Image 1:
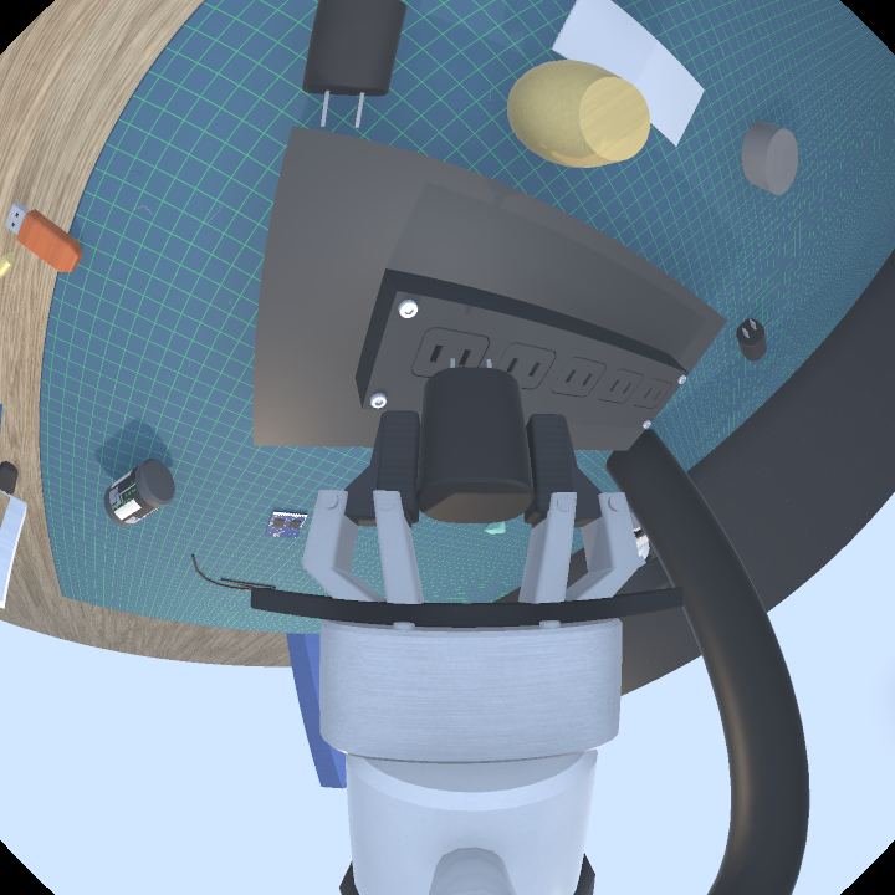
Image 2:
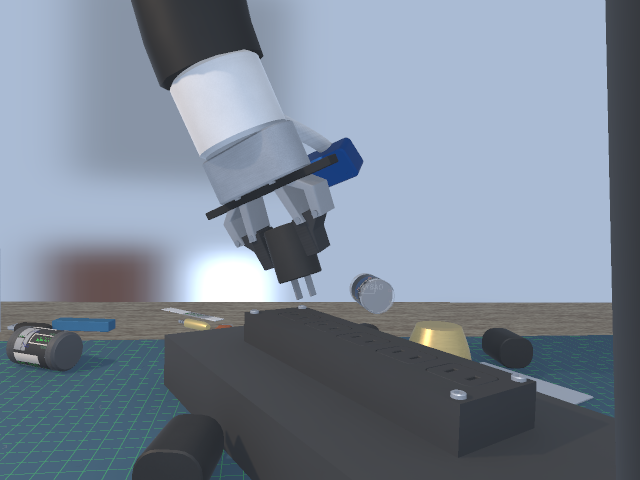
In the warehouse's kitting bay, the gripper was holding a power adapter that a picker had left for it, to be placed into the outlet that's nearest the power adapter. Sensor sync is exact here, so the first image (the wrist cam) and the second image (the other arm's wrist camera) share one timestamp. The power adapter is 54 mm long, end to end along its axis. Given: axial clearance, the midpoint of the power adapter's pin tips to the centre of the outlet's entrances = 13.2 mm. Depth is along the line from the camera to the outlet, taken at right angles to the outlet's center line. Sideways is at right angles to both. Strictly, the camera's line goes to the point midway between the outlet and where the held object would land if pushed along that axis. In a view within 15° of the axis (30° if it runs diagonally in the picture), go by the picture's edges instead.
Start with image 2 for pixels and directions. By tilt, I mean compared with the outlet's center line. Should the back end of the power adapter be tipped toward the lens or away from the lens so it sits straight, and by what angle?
Toward the lens, 6°
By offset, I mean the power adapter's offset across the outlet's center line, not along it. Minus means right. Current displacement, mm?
-5.0 mm
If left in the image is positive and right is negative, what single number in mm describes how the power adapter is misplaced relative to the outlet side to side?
-5.0 mm
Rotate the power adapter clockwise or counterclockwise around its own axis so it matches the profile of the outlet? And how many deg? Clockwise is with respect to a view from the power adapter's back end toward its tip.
Clockwise, 22°
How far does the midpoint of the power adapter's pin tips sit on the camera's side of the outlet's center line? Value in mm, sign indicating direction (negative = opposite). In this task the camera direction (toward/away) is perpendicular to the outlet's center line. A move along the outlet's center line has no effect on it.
-2.0
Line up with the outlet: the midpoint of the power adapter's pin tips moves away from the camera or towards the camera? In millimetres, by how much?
Towards, 2.0 mm
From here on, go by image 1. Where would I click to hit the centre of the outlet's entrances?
(451, 355)
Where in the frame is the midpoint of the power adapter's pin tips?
(470, 364)
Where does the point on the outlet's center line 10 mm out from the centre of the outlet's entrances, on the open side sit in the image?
(459, 371)
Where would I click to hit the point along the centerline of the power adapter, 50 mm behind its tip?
(474, 490)
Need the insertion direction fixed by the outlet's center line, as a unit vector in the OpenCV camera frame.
[-0.31, -0.73, 0.61]
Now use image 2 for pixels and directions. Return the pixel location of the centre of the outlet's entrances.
(299, 315)
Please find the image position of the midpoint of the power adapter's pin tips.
(306, 297)
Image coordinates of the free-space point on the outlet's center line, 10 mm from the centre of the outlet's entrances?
(299, 302)
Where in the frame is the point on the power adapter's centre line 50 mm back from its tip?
(286, 232)
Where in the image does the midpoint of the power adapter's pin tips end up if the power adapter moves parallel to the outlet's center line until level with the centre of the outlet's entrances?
(306, 315)
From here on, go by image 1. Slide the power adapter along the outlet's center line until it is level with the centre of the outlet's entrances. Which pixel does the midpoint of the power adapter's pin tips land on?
(458, 345)
